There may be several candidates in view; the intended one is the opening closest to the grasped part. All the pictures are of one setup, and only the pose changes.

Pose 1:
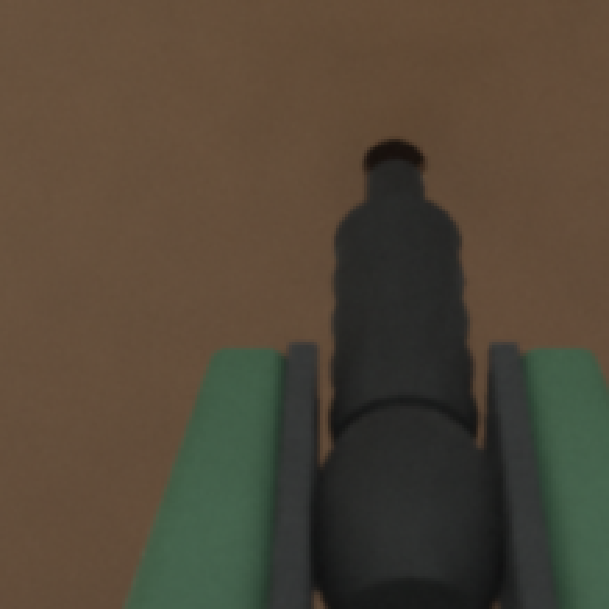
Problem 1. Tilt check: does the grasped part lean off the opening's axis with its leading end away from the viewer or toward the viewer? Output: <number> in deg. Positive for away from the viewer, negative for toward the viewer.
0
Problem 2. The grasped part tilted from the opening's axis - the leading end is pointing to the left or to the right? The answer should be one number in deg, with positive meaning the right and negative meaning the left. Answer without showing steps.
0
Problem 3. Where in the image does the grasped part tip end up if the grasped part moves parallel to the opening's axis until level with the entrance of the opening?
(394, 166)
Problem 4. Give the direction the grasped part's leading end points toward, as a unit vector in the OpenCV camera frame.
[0.00, -0.49, 0.87]
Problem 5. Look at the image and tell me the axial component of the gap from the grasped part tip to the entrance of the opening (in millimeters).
2.7 mm

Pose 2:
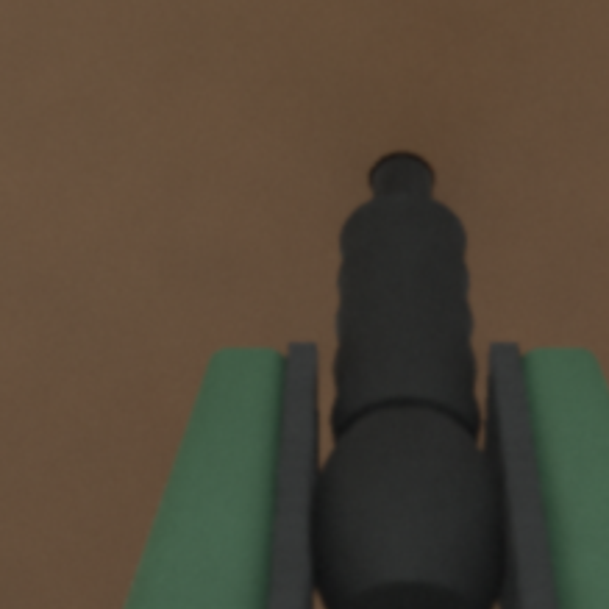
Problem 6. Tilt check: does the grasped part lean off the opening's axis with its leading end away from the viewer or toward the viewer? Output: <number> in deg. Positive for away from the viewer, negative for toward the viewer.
0
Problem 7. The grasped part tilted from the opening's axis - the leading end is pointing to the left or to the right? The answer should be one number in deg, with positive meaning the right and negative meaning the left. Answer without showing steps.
0
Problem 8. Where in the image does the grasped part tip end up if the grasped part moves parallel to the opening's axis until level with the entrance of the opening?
(401, 179)
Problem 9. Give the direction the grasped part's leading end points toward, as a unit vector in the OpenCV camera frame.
[0.02, -0.50, 0.87]
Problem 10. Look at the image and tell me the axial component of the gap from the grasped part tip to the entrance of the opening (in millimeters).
0.2 mm

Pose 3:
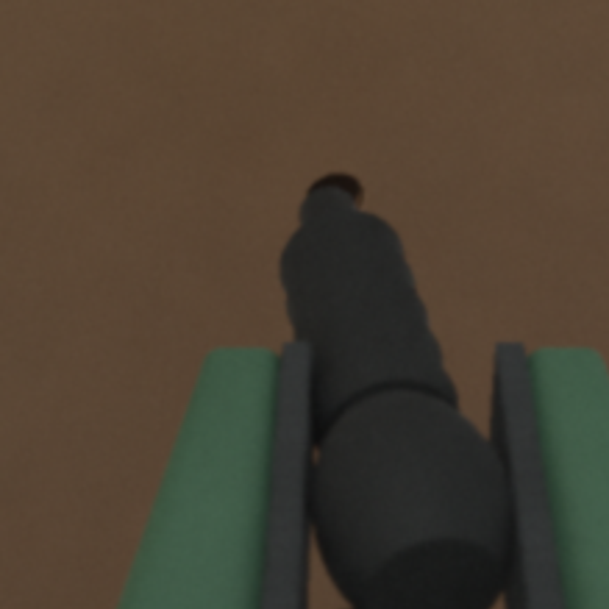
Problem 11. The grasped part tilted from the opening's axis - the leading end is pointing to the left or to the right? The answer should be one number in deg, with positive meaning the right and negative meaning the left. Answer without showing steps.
1
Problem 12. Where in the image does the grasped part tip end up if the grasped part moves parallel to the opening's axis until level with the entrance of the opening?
(315, 175)
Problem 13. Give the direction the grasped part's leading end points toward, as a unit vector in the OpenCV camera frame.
[-0.17, -0.38, 0.91]
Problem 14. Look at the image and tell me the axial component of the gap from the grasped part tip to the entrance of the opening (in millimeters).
7.5 mm

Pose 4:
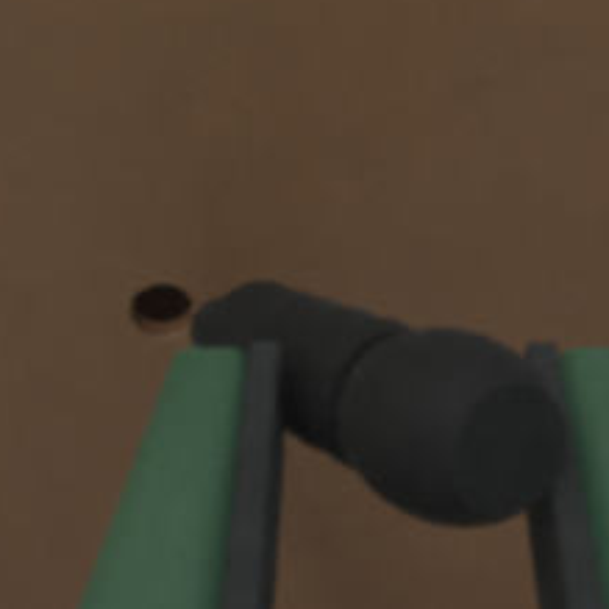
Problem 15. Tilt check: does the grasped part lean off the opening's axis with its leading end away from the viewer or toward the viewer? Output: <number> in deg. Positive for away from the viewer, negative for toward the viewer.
25
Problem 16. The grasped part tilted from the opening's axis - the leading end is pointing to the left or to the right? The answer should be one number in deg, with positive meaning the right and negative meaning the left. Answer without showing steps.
-22
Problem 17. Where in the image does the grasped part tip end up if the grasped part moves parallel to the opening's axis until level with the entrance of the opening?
(215, 303)
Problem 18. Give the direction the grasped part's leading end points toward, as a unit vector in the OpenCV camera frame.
[-0.50, 0.03, 0.87]
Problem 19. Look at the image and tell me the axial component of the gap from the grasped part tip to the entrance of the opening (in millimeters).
4.1 mm

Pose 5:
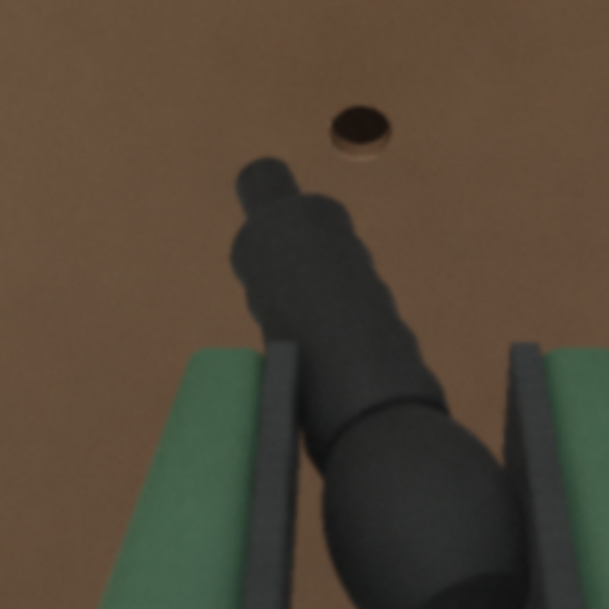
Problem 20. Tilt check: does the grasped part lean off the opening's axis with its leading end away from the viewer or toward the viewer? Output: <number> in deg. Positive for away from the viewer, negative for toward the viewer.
-2
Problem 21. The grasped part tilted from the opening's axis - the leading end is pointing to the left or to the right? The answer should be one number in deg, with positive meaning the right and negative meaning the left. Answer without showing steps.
-20
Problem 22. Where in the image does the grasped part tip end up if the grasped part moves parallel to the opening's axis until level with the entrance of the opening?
(266, 142)
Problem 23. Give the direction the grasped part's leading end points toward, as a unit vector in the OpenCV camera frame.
[-0.34, -0.51, 0.79]
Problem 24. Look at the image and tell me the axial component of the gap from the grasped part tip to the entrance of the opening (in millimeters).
6.7 mm

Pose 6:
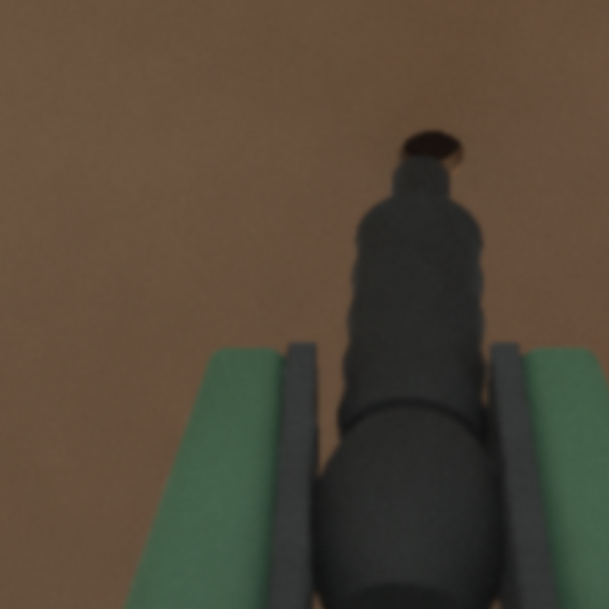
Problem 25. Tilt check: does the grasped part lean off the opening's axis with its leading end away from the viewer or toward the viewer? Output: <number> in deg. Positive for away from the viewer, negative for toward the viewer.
6
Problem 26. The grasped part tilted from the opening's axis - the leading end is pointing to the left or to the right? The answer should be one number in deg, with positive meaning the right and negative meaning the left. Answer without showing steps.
3
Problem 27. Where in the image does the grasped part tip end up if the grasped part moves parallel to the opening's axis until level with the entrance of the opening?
(420, 159)
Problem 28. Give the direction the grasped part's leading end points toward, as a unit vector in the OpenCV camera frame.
[0.06, -0.50, 0.86]
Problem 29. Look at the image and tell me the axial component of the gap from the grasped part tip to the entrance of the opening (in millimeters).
3.0 mm
